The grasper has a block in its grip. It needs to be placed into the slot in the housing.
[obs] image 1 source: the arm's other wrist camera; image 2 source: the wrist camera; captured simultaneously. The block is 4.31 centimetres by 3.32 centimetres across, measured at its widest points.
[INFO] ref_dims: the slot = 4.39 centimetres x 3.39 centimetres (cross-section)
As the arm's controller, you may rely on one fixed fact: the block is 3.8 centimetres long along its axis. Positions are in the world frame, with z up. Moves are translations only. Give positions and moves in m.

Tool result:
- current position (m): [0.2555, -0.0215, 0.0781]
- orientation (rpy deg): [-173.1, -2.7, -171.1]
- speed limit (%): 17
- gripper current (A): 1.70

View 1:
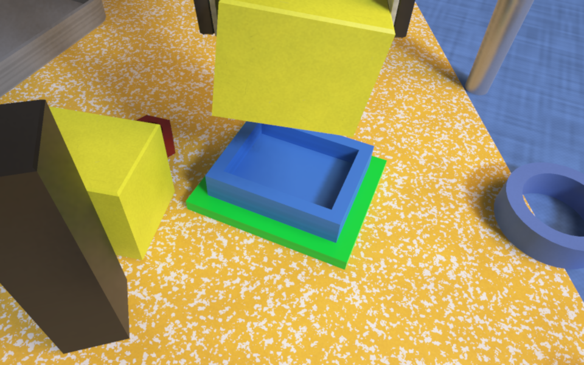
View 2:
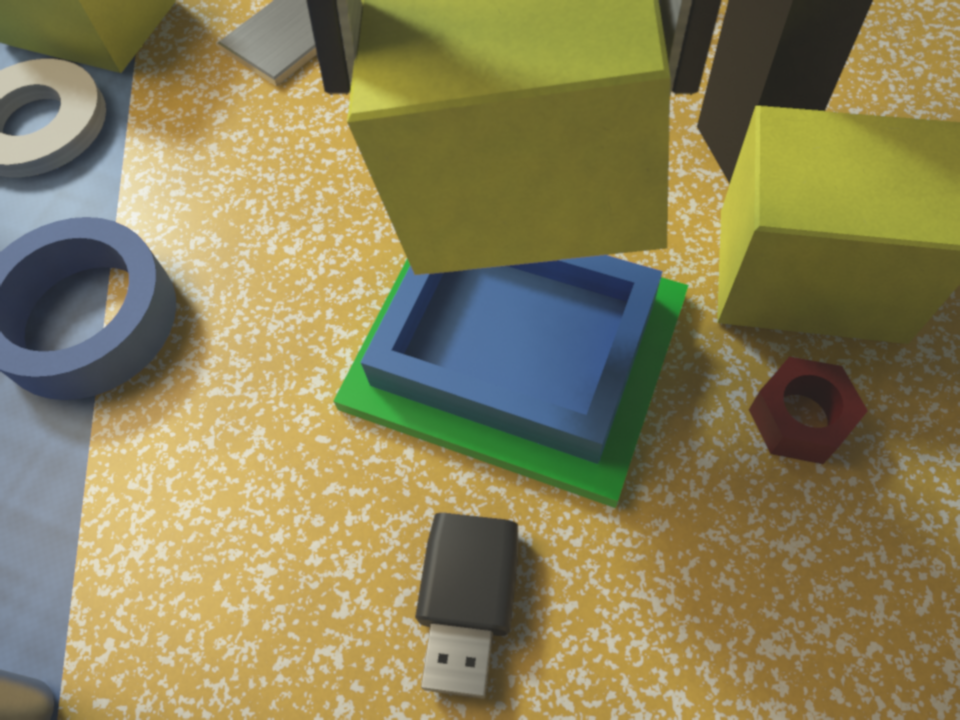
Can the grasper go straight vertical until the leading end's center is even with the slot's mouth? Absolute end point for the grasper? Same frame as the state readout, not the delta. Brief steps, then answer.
Now at [0.2555, -0.0215, 0.0781]
Move by [0.0000, 0.0000, -0.0361]
x: 0.2555 + 0.0000 = 0.2555
y: -0.0215 + 0.0000 = -0.0215
z: 0.0781 - 0.0361 = 0.0420
=> [0.2555, -0.0215, 0.0420]
